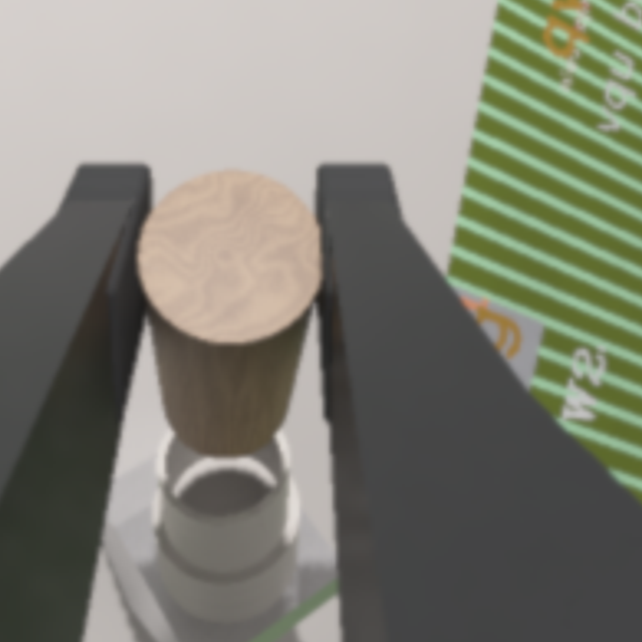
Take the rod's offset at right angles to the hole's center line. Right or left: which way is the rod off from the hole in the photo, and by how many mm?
Right, 1 mm
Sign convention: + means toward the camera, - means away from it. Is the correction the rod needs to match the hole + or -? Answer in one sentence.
The correction is -.
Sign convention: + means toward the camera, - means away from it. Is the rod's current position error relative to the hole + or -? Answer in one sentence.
The error is +.
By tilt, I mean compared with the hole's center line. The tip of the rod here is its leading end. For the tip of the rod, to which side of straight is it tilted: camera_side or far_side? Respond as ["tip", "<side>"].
["tip", "far_side"]
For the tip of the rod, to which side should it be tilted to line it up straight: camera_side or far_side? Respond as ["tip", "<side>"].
["tip", "camera_side"]
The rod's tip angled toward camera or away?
away
